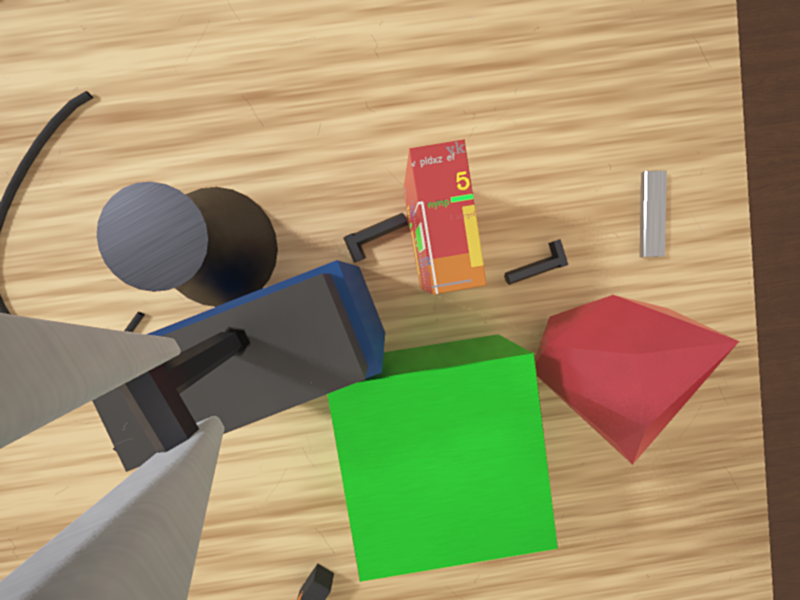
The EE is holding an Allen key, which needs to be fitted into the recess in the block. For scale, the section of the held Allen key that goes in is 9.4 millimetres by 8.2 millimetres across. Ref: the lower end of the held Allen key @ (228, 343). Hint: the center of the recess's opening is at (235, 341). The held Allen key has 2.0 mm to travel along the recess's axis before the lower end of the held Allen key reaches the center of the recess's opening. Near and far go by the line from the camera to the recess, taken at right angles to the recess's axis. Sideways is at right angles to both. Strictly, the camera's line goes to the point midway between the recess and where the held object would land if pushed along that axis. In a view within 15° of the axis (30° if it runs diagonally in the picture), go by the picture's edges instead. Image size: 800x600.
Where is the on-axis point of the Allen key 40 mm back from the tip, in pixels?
(149, 390)
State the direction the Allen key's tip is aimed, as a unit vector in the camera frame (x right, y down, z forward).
[-0.03, -0.16, 0.99]
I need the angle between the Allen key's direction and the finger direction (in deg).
0°
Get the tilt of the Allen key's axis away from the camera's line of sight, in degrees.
29°
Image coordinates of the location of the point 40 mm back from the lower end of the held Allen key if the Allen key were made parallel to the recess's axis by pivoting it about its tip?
(147, 377)
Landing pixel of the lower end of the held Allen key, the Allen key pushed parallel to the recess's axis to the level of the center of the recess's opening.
(231, 342)
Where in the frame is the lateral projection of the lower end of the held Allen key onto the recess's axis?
(232, 342)
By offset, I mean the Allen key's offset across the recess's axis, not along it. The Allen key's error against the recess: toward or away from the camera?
Away
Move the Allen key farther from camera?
No
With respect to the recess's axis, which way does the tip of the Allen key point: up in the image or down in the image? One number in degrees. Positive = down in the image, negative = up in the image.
-5
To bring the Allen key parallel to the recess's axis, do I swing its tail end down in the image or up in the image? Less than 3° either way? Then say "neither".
Up
